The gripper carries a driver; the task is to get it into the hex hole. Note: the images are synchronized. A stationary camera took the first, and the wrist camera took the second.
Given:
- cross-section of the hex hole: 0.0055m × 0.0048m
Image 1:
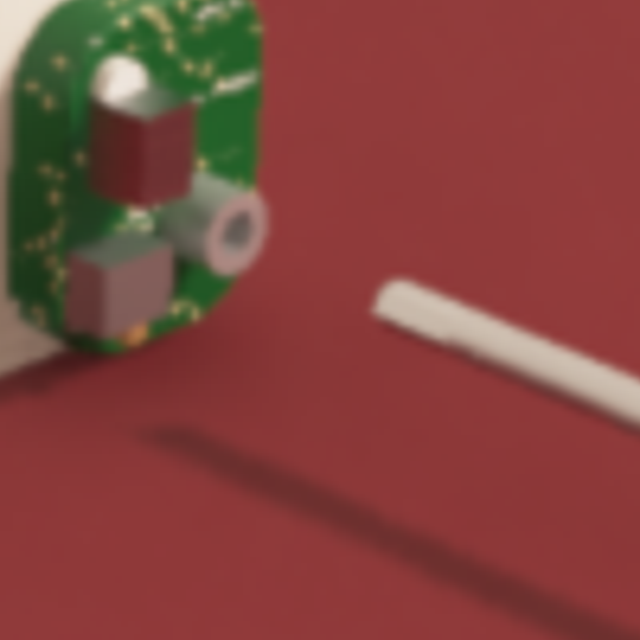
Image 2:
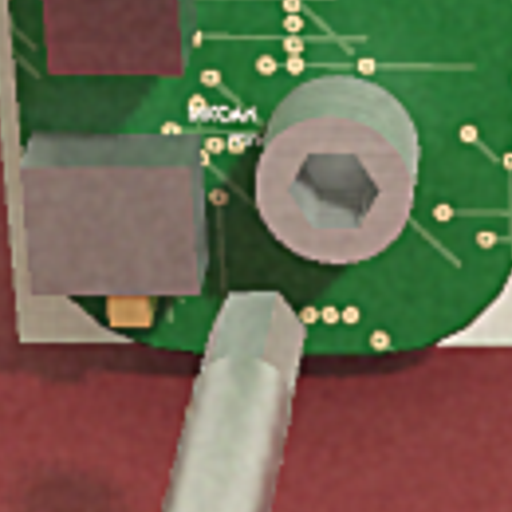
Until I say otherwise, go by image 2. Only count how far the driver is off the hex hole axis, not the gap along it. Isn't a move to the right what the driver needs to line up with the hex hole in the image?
Yes
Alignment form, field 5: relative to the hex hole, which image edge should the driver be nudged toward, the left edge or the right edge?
Right edge
